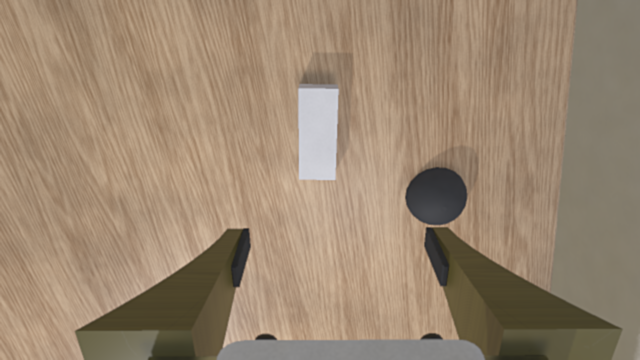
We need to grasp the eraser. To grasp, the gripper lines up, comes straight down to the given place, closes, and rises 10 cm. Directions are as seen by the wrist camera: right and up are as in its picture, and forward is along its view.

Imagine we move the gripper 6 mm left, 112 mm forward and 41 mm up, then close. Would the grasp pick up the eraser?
Yes

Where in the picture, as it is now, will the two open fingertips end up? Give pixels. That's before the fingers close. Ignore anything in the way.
[269, 148] and [370, 148]

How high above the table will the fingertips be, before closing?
6 mm
